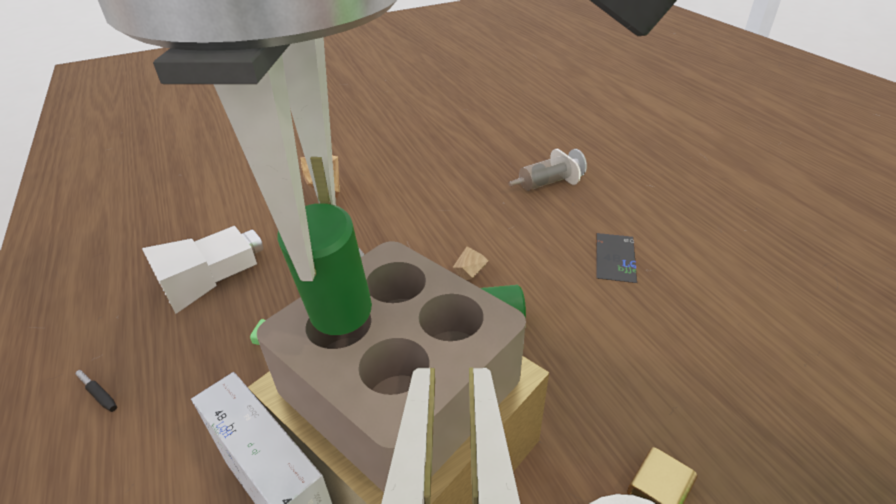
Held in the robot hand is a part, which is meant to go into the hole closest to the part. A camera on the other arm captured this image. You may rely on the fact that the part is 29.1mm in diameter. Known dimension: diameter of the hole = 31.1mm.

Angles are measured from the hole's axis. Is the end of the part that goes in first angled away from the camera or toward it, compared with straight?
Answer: away
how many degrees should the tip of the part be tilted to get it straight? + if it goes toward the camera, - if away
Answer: +10°
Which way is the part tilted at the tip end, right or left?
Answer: Right
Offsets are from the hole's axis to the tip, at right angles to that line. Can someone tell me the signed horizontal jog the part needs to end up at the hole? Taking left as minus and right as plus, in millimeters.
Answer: -2 mm
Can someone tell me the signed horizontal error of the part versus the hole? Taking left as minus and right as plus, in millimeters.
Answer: +2 mm
